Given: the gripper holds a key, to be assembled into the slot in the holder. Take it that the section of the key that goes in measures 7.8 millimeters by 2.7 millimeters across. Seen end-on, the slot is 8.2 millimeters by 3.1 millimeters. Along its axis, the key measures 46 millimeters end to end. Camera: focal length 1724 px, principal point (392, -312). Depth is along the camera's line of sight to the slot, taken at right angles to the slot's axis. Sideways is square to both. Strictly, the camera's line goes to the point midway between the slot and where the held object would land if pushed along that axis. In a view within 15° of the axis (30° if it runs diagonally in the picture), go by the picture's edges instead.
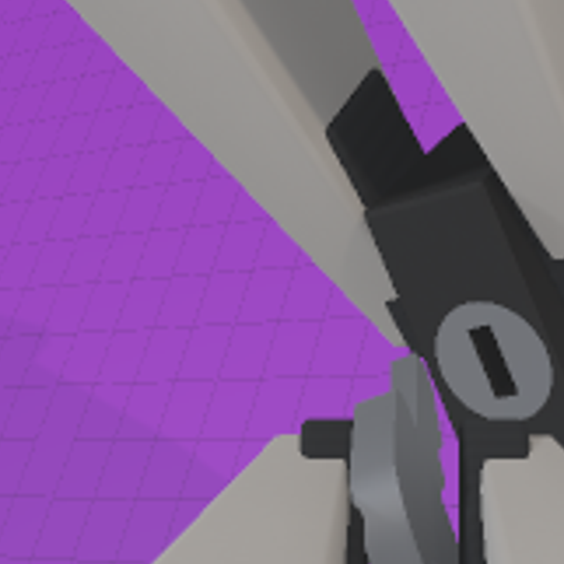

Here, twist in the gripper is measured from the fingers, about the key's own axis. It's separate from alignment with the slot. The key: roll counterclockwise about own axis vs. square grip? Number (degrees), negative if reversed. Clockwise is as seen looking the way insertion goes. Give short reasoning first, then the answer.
Across its tip, its midline runs from (404, 386) to (429, 377)
Square in the fingers, that would run from (403, 382) to (430, 382)
So it's rolled about 20° counterclockwise
Answer: 20

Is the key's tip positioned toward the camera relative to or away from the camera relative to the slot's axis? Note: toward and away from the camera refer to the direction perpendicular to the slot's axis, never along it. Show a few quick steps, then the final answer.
Tip at (416, 382), slot at (493, 361)
Gap along the axis ≈ 15.7 mm
Pushed straight in, it lands at (478, 309)
Its miss has a component of 28.5 px toward the camera
Scale that way ≈ 7.43 px/mm
Offset = 28.5 / 7.43 = 3.8 mm
Answer: Toward

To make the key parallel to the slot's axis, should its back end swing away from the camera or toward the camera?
Away

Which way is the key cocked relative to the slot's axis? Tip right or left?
Left
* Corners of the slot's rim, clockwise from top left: (466, 329), (490, 324), (519, 394), (496, 398)
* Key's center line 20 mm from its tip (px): (417, 470)
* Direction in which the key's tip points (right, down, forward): [0.01, 0.01, 1.00]
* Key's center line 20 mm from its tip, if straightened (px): (322, 494)
